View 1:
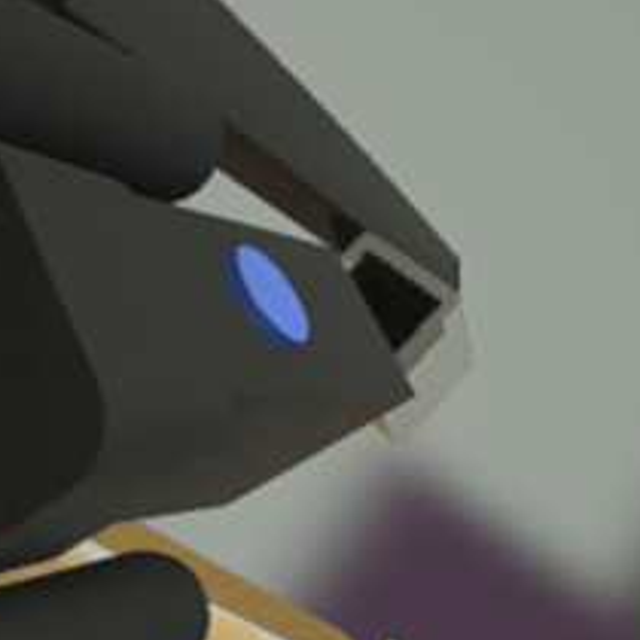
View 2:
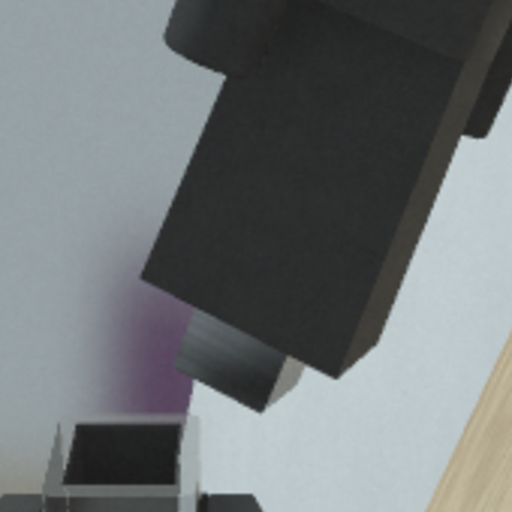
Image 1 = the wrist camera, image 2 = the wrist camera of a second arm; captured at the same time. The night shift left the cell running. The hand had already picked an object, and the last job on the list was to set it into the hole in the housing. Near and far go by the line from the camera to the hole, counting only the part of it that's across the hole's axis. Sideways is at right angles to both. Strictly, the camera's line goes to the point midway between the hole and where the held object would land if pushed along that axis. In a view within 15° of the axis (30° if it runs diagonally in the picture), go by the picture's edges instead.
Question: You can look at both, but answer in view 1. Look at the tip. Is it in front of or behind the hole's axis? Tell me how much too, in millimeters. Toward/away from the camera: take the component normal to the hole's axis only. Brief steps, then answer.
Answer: View 1: tip at [312, 382], hole at [371, 310]
View 2: tip at [235, 379], hole at [124, 453]
Let g be the gap along the axis, d the offset away from view 1's camera, and s the offset to the right in view 1
s ≈ -12.2 mm
In view 1 it looks -5.8 mm out along the axis: 0.47 g + 0.88 d + 0.09 s = -5.8
In view 2 it looks 9.1 mm out along the axis: 0.84 g - 0.48 d + 0.27 s = 9.1
Solving: g = 9.0 mm, d = -10.1 mm
Answer: in front, 10.1 mm
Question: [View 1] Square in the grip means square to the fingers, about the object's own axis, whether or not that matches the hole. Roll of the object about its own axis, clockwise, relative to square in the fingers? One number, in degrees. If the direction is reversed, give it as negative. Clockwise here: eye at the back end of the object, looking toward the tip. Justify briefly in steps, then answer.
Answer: Across its tip, its midline runs from [290, 340] to [334, 425]
Square in the fingers, that would run from [313, 333] to [310, 431]
So it's rolled about 31° anticlockwise
Answer: -31
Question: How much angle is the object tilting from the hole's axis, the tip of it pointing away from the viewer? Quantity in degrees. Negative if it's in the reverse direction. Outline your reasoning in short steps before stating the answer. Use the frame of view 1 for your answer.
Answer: Tip at [312, 382]
50 mm back along its center line: [73, 375]
If it were straight, that would be at [164, 167]
The difference has a component of 110.3 px toward the viewer
At about 9.54 px/mm, that's 110.3 / 9.54 = 11.6 mm
Its back end leans asin(11.6 / 50) = 13° that way, so its tip points away from the viewer
Answer: 13
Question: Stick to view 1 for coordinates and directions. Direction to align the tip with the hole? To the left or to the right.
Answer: right
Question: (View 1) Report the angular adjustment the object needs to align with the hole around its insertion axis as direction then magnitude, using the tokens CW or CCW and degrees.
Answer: CCW 24
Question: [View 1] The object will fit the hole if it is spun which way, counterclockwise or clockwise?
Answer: counterclockwise
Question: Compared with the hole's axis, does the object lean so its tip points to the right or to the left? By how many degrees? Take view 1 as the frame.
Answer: right, 17°
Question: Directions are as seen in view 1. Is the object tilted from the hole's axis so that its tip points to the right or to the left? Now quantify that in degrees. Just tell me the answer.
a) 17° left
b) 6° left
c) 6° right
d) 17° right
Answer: d
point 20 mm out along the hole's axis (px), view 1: [343, 242]
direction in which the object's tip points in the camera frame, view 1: [0.49, -0.03, 0.87]
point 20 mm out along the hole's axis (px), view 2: [117, 323]
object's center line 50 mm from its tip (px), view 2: [380, 29]
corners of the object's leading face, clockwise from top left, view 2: [174, 368], [212, 346], [292, 388], [260, 414]
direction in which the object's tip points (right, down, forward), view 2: [-0.36, 0.87, 0.34]
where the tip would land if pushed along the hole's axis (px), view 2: [235, 434]
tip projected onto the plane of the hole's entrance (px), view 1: [327, 404]
